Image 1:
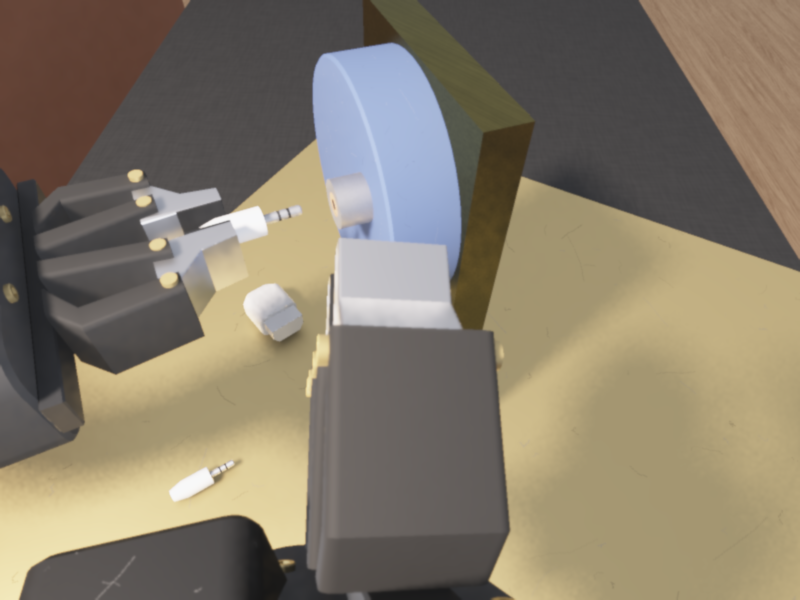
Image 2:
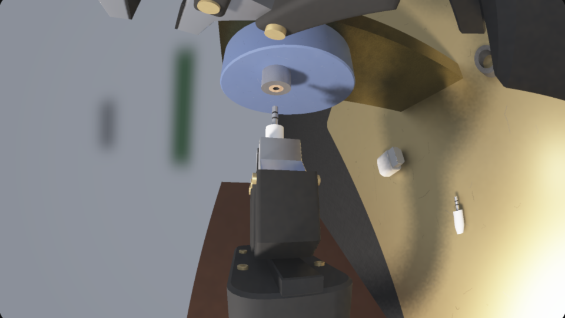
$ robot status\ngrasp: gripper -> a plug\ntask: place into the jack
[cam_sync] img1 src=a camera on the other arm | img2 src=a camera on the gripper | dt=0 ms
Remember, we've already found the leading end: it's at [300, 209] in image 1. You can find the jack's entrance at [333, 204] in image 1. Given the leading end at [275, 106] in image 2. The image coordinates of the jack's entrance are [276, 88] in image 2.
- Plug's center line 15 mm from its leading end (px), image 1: [259, 221]
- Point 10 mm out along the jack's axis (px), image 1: [306, 211]
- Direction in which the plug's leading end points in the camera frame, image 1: [0.89, -0.33, 0.31]
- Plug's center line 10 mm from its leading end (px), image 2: [274, 121]
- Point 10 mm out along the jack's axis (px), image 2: [275, 103]
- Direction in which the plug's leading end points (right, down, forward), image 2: [0.00, -0.97, 0.26]
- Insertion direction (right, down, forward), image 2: [0.01, -0.99, 0.16]
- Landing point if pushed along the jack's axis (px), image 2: [275, 89]
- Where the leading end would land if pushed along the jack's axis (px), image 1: [332, 201]

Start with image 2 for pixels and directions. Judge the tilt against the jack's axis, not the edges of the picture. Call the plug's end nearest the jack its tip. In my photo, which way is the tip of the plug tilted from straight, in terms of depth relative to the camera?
Away from the camera

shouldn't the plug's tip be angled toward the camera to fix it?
yes

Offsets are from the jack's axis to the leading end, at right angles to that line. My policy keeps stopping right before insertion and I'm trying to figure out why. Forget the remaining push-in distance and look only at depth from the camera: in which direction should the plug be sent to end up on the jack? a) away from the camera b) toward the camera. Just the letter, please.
b

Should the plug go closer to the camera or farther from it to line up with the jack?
Closer
